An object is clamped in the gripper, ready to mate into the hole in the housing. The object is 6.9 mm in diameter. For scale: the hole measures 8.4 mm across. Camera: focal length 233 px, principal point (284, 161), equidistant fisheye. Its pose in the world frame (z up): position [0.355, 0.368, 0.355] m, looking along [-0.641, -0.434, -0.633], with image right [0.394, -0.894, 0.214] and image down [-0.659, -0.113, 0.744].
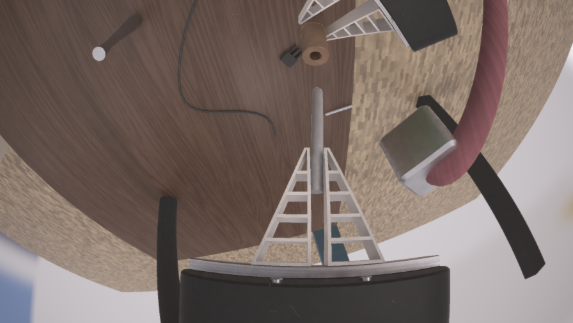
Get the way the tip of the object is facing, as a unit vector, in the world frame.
[0.38, -0.14, -0.92]
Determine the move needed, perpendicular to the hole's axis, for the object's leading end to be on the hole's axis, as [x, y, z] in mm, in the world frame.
[3.3, 1.6, 1.1]
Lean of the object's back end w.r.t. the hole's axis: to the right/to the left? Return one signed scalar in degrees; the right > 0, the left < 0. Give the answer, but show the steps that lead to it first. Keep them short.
Tip at (317, 88)
50 mm back along its center line: (316, 158)
If it were straight, that would be at (321, 158)
The difference has a component of 4.3 px to the left
At about 1.84 px/mm, that's 4.3 / 1.84 = 2.3 mm
Its back end leans asin(2.3 / 50) = 3° that way, so its tip points to the right
Answer: -3
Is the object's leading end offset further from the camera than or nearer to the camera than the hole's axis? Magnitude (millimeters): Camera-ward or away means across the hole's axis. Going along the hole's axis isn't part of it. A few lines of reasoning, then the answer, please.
Tip at (317, 88), hole at (315, 56)
Gap along the axis ≈ 28.0 mm
Pushed straight in, it lands at (314, 60)
Its miss has a component of 3.8 px further from the camera
Scale that way ≈ 1.02 px/mm
Offset = 3.8 / 1.02 = 3.7 mm
Answer: further, 3.7 mm
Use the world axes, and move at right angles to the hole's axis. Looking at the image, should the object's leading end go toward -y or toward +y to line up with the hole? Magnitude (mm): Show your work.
Move to the right ≈ 0.7 mm, along [0.52, -0.81, 0.28]
Move further from the camera ≈ -3.7 mm, along [-0.78, -0.58, -0.24]
y: 0.7 × -0.81 + -3.7 × -0.58 = 1.6 mm
Answer: +y, 1.6 mm
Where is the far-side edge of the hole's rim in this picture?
(315, 60)
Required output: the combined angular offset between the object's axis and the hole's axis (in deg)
3°
